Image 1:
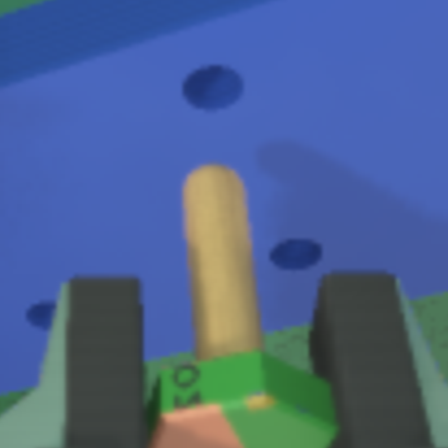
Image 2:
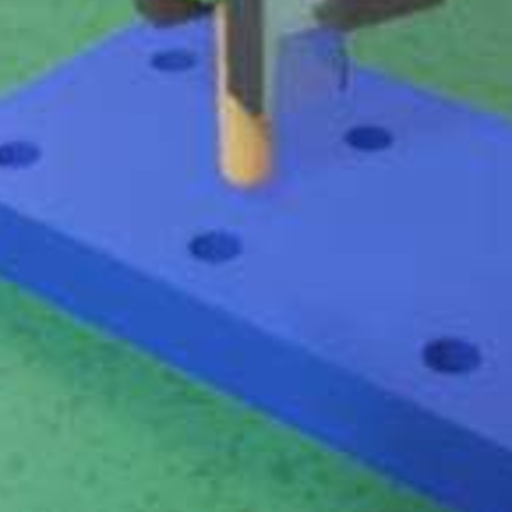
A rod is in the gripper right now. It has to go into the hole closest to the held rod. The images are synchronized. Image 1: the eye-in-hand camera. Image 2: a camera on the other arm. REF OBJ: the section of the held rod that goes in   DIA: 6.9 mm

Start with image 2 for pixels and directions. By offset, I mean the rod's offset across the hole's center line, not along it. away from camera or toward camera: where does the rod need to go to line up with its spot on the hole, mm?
toward camera, 1.7 mm
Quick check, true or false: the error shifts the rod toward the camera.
False
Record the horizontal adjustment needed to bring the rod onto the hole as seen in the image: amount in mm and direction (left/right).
4.4 mm left
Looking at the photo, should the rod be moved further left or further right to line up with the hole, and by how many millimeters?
Further left, 4.4 mm
